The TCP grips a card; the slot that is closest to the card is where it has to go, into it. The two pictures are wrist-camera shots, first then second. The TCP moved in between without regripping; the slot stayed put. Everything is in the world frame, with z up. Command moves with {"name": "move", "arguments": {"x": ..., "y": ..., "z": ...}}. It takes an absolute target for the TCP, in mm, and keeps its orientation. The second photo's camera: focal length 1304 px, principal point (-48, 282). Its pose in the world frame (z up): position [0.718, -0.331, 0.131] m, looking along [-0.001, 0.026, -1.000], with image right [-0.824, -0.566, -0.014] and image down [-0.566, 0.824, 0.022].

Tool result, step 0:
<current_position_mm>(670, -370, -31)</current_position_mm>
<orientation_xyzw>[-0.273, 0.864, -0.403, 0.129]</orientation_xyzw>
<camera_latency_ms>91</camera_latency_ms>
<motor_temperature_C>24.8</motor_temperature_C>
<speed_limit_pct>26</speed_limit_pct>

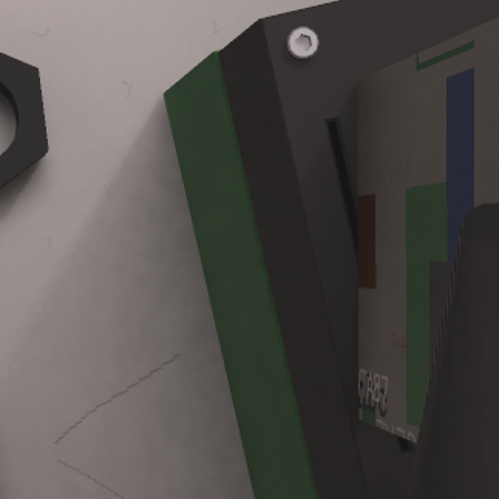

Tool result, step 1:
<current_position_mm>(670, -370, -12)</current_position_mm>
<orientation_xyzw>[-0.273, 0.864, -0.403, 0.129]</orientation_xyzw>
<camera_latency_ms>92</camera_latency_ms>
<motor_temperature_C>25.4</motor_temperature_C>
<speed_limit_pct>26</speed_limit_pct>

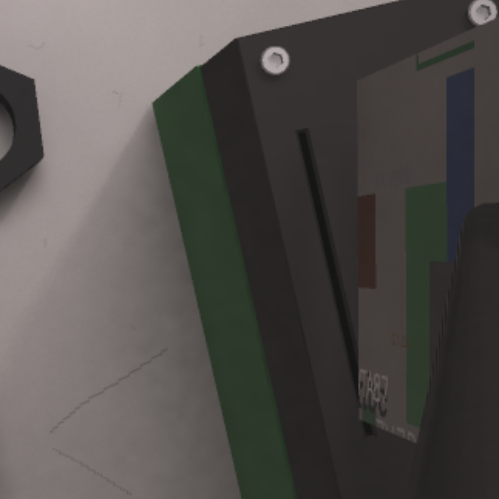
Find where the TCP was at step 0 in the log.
(670, -370, -31)
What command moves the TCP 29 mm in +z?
{"name": "move", "arguments": {"x": 670, "y": -370, "z": 17}}
